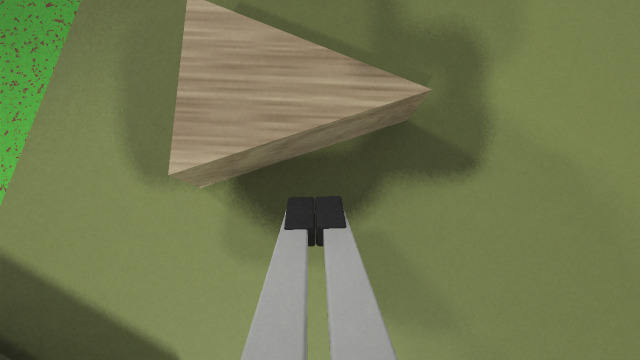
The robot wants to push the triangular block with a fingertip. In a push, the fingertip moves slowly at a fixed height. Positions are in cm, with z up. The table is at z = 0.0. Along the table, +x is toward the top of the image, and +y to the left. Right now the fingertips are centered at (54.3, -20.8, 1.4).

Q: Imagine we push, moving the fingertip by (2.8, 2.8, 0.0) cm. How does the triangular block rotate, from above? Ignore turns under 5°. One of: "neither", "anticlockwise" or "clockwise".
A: clockwise

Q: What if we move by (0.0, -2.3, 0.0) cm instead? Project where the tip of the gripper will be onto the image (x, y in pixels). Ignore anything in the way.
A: (378, 205)
